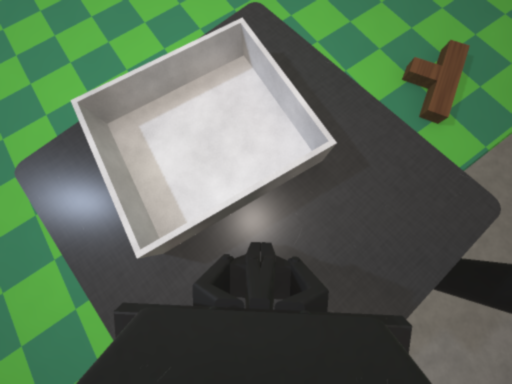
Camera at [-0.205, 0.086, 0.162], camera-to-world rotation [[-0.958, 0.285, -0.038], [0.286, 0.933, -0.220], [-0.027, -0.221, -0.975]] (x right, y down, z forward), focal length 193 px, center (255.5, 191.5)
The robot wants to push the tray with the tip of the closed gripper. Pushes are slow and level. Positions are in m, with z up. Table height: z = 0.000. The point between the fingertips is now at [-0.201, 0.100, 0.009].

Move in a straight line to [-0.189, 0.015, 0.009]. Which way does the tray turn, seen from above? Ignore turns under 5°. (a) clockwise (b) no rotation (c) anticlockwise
b

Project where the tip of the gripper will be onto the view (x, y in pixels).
[218, 158]
